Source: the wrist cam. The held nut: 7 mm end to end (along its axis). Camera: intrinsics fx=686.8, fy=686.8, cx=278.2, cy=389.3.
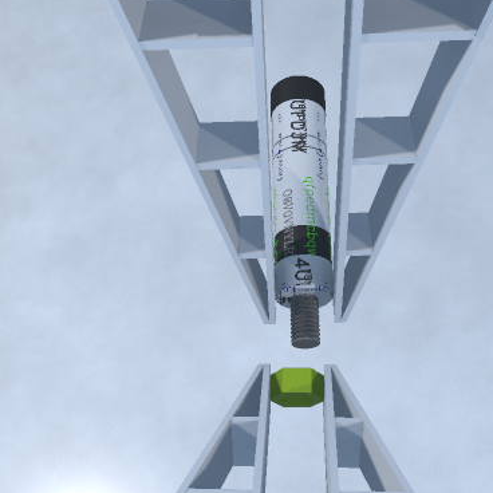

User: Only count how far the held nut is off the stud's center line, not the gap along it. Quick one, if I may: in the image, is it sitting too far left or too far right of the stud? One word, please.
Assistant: left
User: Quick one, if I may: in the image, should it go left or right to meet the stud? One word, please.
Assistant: right
